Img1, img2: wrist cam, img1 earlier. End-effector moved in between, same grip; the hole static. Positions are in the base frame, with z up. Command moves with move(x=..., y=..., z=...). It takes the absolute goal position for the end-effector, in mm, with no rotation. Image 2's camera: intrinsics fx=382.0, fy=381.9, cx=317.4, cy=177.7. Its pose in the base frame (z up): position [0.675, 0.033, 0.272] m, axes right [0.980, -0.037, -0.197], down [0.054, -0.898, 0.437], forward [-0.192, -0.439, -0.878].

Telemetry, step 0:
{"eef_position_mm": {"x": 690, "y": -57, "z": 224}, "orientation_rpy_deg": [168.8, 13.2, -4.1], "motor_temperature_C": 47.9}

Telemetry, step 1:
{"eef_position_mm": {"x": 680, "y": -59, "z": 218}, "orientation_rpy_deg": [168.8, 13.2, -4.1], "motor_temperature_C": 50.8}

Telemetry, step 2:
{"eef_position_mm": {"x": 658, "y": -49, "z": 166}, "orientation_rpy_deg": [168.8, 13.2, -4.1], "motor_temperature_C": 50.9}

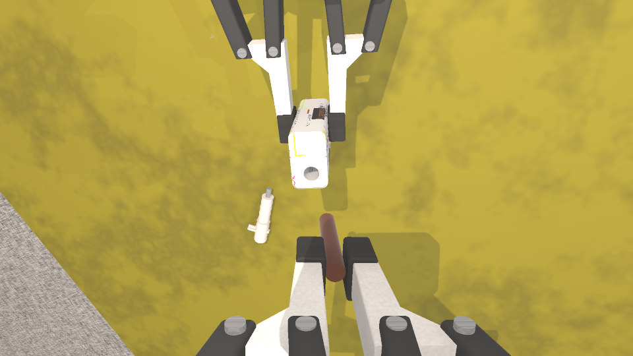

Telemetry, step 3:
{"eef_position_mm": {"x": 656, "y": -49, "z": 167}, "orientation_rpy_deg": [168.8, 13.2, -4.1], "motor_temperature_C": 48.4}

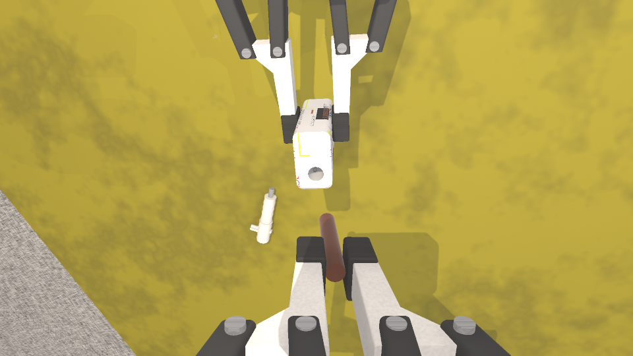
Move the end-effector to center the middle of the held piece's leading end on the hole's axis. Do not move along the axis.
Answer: move(x=650, y=-39, z=168)
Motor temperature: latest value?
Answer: 48.4 C
